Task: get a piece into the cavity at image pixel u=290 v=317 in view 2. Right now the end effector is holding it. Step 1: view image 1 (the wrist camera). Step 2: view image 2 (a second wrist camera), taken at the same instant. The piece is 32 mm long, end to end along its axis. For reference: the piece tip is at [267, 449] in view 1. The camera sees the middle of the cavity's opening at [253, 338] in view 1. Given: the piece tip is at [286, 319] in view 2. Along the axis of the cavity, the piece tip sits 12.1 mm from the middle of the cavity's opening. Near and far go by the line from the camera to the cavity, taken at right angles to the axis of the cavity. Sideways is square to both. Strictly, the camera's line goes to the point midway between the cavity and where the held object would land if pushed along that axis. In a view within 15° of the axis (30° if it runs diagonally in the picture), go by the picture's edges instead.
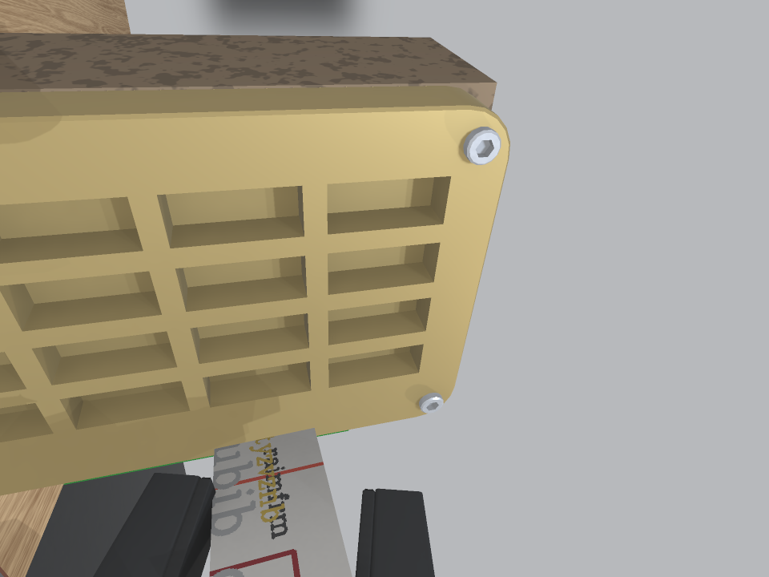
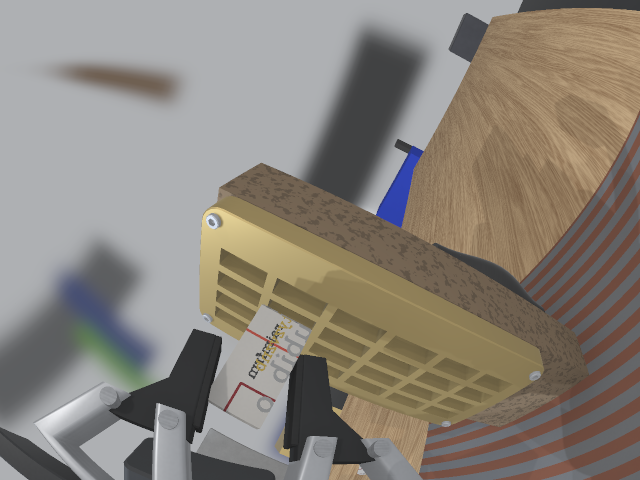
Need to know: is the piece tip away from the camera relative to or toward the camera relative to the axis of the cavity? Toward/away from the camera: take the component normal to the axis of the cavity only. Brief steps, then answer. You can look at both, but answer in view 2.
View 2: tip at [286, 319], cavity at [290, 317]
View 1: tip at [267, 449], cavity at [253, 338]
Let g be the gap along the axis, d the offset away from view 2's camera, and s the offset to the right in view 2
s ≈ -0.7 mm
In view 2 it looks 1.1 mm out along the axis: 0.81 g + 0.59 d = 1.1
In view 1 it looks 18.8 mm out along the axis: 0.69 g - 0.72 d = 18.8
Solving: g = 12.0 mm, d = -14.6 mm
Answer: Toward

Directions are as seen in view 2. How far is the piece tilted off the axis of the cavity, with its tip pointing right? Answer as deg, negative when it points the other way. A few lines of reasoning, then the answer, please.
Tip at [286, 319]
30 mm back along its center line: [235, 408]
If it were straight, that would be at [237, 405]
The difference has a component of 0.7 px left
At about 4.01 px/mm, that's 0.7 / 4.01 = 0.2 mm
Its rear end leans asin(0.2 / 30) = 0° that way
Answer: 0

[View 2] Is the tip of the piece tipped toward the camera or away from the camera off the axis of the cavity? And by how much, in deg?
Toward, 16 deg
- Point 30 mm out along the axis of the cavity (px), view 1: [268, 508]
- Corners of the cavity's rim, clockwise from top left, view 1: [190, 328], [307, 313], [309, 348], [199, 364]
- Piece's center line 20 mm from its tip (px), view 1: [278, 550]
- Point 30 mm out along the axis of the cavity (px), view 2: [252, 384]
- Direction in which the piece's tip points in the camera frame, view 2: [0.43, -0.70, 0.58]
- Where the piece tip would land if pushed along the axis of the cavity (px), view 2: [300, 293]
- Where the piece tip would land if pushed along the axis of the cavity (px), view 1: [262, 394]
